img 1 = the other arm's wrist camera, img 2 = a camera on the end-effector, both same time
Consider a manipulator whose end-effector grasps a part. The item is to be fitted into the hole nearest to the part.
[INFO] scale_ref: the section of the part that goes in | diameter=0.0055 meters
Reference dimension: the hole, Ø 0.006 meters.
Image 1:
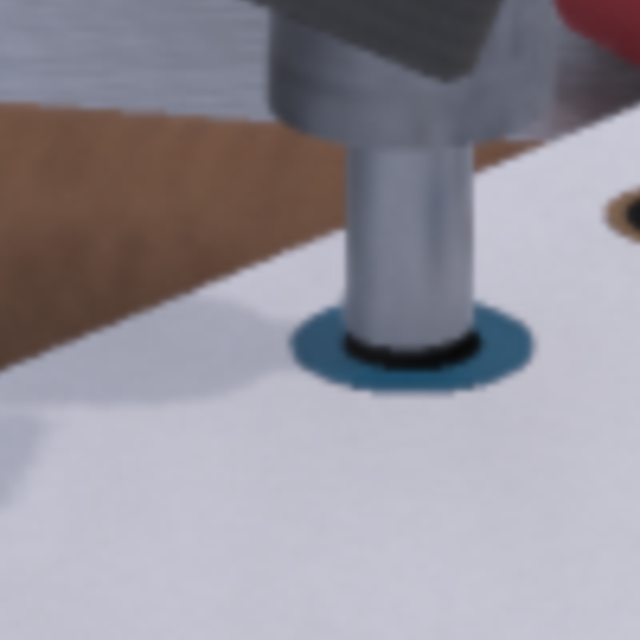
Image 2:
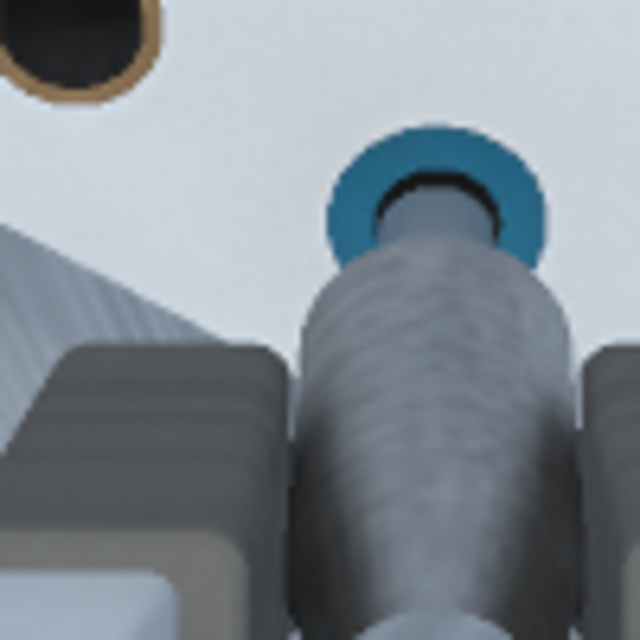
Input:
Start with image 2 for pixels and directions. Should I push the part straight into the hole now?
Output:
Yes. It's lined up and straight, so slide it straight in.
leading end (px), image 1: [408, 340]
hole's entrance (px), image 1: [412, 344]
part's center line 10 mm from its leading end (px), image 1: [409, 120]
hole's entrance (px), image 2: [437, 224]
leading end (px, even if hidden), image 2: [436, 229]
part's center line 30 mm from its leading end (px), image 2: [435, 617]
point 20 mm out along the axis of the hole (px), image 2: [434, 461]
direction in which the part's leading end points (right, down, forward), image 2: [0.00, -0.57, 0.82]
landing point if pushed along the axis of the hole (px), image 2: [436, 227]
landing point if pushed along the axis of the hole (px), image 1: [408, 343]
